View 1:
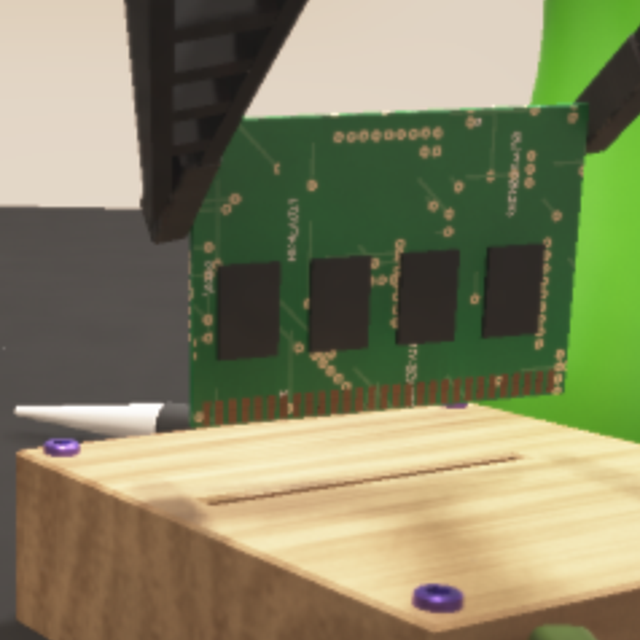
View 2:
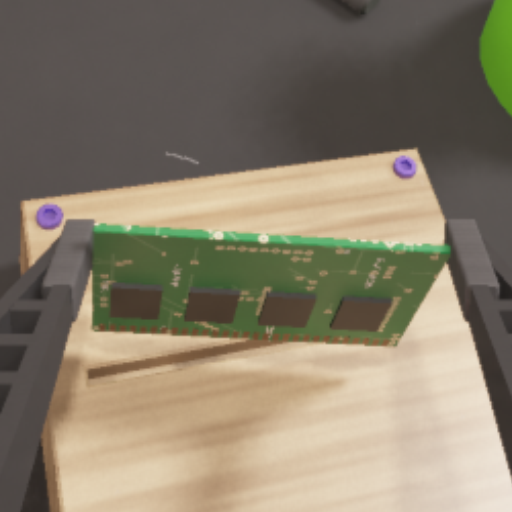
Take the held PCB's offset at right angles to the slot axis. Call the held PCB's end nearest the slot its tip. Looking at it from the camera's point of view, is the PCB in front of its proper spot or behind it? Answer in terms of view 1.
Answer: front
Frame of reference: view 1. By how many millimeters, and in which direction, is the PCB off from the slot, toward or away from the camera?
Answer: 1.9 mm toward the camera
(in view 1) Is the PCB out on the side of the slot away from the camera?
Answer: No
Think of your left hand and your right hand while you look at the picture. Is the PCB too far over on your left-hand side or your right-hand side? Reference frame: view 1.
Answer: It's too far over on the right-hand side.
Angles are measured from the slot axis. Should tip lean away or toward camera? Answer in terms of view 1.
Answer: toward
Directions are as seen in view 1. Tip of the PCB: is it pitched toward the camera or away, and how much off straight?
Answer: Away, 3°
